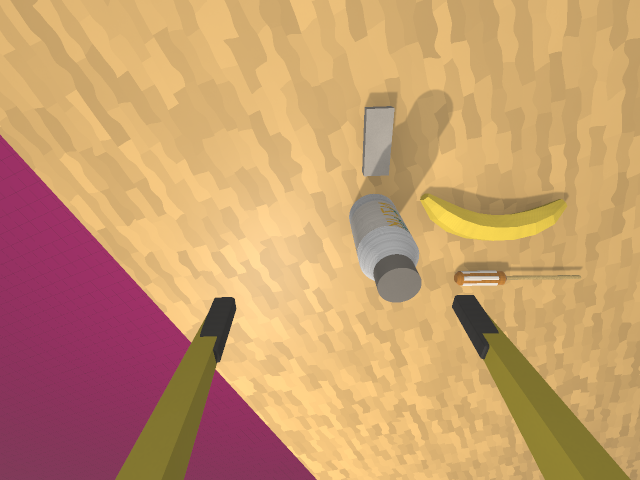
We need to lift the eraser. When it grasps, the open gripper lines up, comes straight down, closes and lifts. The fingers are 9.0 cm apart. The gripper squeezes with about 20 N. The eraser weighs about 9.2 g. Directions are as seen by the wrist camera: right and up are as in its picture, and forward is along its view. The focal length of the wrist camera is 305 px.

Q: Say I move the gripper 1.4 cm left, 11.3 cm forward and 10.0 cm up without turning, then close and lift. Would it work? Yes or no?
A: No
